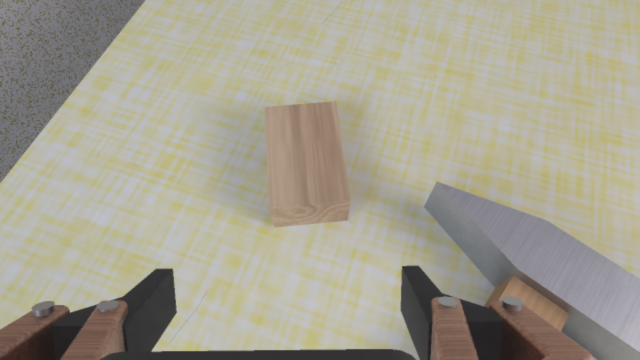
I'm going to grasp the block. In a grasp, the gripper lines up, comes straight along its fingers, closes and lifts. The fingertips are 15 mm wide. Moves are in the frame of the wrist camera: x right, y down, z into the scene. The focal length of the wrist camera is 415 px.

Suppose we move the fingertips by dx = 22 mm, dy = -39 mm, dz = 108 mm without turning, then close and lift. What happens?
A finger hits the block on the way in.

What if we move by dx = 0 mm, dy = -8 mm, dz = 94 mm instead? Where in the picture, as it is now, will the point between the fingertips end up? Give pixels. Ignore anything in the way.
(301, 228)

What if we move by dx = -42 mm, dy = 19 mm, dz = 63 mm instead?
(207, 294)
